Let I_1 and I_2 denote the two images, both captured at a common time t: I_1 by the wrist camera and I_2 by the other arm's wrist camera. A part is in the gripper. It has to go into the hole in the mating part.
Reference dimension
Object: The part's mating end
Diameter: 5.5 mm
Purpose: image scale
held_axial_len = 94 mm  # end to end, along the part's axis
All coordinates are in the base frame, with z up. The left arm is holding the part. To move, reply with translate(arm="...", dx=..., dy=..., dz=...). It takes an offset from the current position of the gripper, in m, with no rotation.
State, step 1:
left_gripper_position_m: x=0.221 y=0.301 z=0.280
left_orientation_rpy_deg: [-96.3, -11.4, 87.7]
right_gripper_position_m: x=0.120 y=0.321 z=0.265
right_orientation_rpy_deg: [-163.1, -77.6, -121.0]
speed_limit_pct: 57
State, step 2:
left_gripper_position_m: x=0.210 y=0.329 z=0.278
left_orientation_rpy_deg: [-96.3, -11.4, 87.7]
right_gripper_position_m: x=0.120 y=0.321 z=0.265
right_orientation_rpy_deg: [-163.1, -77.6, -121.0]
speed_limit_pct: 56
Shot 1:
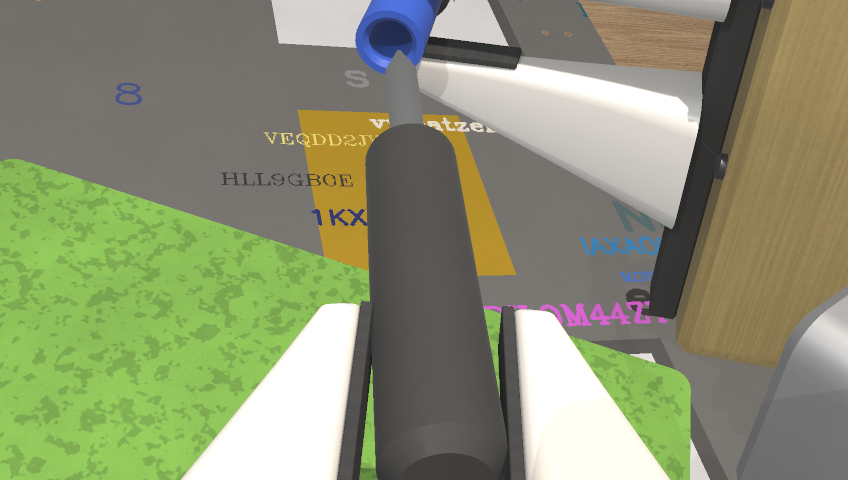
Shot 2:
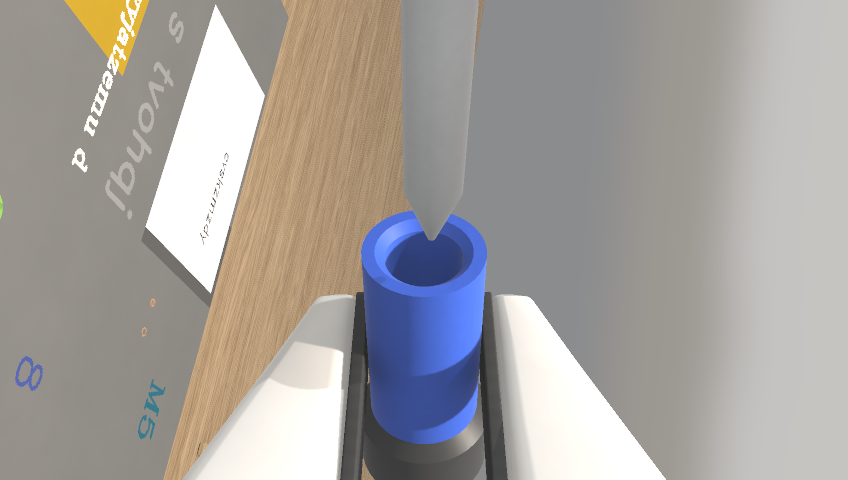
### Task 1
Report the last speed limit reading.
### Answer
56%

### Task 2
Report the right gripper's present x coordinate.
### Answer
0.120 m

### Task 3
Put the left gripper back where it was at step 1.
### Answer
translate(arm="left", dx=0.011, dy=-0.028, dz=0.002)
